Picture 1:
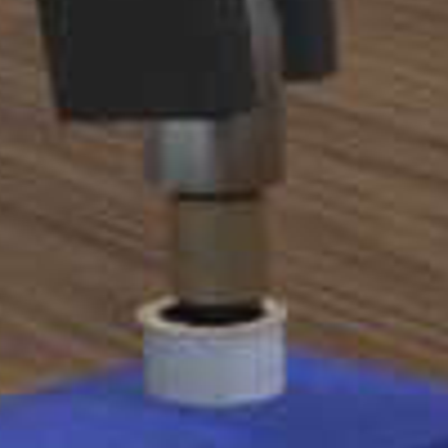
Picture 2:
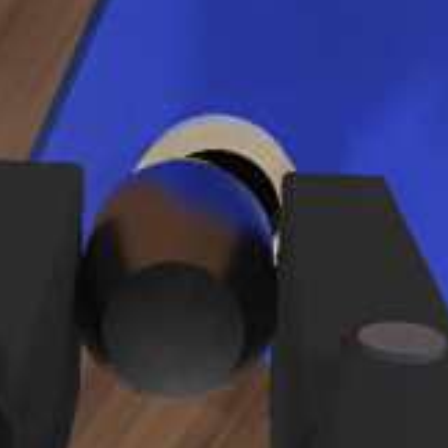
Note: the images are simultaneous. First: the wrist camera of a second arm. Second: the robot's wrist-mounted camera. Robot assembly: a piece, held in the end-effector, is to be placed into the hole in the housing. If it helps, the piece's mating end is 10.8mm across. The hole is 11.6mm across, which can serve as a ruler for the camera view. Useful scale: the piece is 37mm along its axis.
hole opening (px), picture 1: [212, 313]
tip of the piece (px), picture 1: [221, 305]
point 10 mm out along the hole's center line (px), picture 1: [207, 221]
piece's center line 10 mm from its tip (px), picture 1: [217, 214]
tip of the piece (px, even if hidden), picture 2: [184, 213]
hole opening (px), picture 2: [214, 213]
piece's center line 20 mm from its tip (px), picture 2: [179, 269]
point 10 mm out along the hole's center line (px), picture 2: [213, 240]
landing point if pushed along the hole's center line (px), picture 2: [184, 213]
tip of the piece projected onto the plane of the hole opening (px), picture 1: [221, 307]
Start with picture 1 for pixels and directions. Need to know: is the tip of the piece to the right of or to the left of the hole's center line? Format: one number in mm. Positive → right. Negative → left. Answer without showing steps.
1.0
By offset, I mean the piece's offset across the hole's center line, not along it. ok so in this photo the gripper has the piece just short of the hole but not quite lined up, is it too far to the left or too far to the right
too far to the right
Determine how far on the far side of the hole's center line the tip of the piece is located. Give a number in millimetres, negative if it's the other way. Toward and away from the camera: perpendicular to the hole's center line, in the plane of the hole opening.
2.5
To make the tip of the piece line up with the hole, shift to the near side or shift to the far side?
near side
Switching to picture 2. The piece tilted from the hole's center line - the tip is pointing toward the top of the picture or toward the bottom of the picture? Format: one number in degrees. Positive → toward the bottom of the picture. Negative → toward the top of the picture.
0
